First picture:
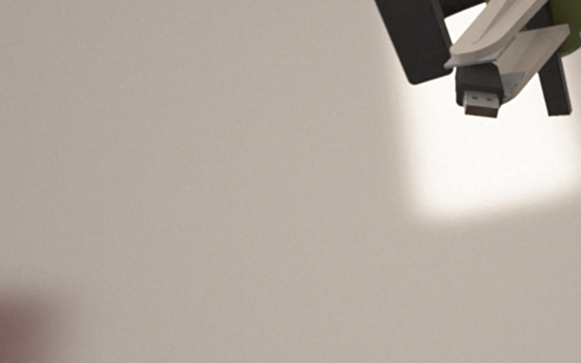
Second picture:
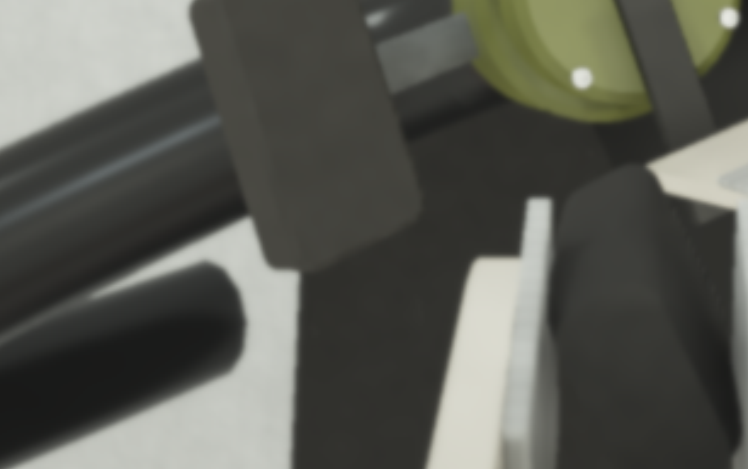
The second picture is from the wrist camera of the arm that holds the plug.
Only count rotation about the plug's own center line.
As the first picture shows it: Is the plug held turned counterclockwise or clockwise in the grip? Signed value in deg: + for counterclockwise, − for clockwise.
-27

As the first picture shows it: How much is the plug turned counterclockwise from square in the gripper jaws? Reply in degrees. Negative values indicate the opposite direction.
-27

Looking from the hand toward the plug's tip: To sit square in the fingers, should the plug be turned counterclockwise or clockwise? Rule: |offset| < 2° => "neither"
Clockwise

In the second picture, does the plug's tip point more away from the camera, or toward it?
Away
